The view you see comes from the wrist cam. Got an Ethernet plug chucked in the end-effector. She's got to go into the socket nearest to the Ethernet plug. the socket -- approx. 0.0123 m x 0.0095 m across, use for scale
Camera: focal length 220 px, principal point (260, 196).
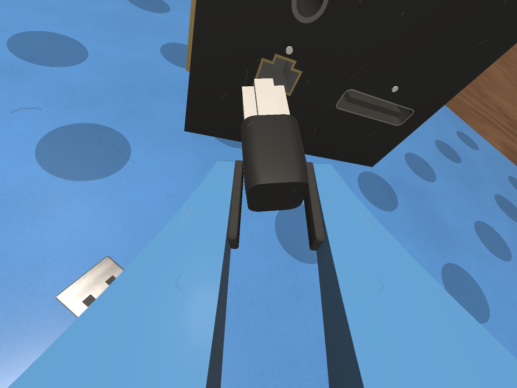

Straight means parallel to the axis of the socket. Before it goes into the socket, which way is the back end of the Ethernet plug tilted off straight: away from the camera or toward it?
The back end is tilted 5° away from the camera.
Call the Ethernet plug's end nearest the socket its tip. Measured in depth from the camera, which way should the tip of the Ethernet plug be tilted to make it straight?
Away from the camera
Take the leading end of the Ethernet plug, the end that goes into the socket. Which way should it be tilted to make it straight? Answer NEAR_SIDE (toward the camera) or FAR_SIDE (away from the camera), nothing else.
FAR_SIDE
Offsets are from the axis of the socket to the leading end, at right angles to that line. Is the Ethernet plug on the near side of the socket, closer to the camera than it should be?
Yes
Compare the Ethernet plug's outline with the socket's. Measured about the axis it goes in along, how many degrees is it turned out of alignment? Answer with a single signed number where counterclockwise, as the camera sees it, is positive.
+18 degrees
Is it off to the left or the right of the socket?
left
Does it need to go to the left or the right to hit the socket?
right
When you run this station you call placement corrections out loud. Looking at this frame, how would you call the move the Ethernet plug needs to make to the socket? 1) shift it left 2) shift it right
2
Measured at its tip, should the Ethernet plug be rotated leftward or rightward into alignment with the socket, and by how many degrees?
Leftward, 2°
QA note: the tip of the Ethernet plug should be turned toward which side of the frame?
Left
